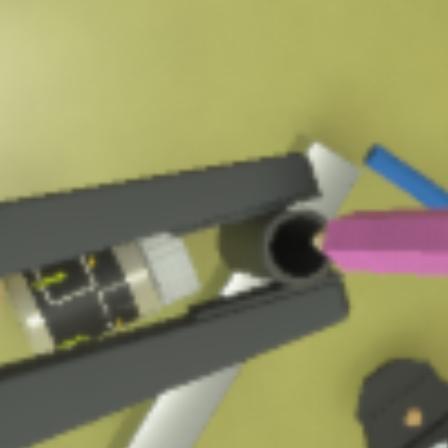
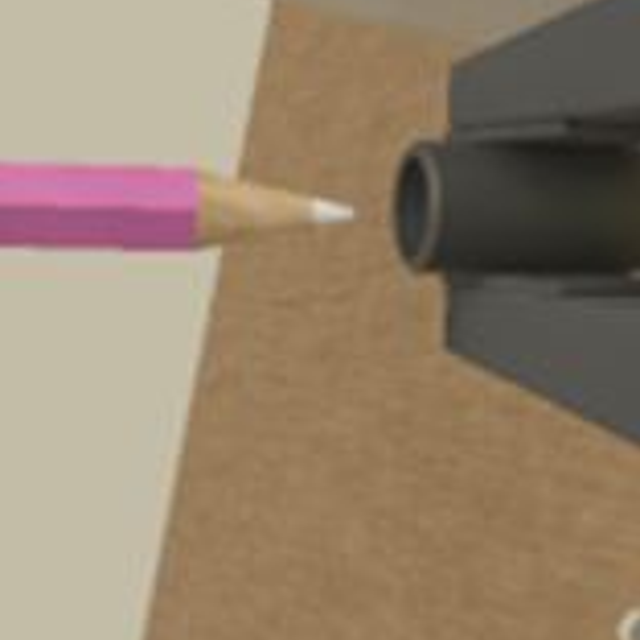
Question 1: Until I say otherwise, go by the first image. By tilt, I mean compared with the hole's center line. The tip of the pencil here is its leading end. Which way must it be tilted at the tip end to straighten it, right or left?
right

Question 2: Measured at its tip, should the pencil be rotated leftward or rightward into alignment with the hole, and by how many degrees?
Rightward, 7°

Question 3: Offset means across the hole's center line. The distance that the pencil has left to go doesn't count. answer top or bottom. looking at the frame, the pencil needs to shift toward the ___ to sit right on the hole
bottom

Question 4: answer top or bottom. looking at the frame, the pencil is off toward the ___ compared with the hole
top

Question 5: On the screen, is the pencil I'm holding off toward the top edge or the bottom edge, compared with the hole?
top

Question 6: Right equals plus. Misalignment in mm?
1.3 mm

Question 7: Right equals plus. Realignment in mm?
-1.3 mm
